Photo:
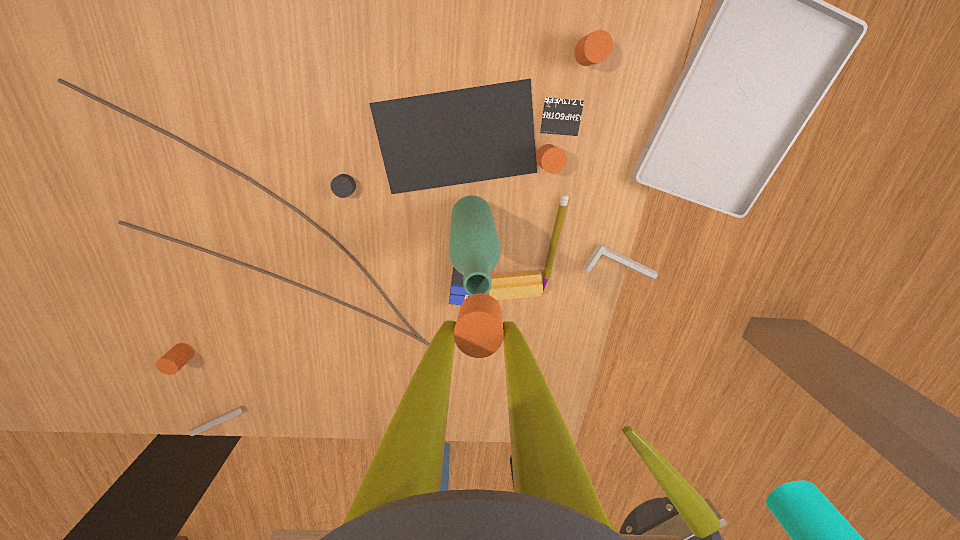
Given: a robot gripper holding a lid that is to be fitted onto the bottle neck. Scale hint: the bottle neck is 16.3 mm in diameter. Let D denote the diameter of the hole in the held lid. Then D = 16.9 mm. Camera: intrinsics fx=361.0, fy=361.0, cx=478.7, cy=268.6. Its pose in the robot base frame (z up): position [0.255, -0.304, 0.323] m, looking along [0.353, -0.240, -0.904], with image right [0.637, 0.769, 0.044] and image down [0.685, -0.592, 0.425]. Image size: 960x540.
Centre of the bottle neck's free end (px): (477, 285)
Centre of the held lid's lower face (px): (480, 313)
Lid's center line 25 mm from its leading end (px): (478, 334)
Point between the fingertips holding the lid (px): (479, 324)
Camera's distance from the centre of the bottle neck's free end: 20.9 cm
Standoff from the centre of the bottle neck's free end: 37 mm
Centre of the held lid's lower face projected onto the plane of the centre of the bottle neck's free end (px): (477, 279)
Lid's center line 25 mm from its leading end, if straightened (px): (483, 345)
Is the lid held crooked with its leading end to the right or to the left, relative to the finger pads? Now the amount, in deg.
Right, 2°
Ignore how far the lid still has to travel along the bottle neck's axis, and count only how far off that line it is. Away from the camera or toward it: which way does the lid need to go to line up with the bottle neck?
away
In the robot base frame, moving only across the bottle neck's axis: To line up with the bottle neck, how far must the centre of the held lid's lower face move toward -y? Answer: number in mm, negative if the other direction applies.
2
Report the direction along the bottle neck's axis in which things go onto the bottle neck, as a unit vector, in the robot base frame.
[0.00, 0.00, -1.00]
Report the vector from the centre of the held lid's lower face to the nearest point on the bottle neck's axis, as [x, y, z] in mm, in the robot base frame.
[2.9, -2.4, 0.0]
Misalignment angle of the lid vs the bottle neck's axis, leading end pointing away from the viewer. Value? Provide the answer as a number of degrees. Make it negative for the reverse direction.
12
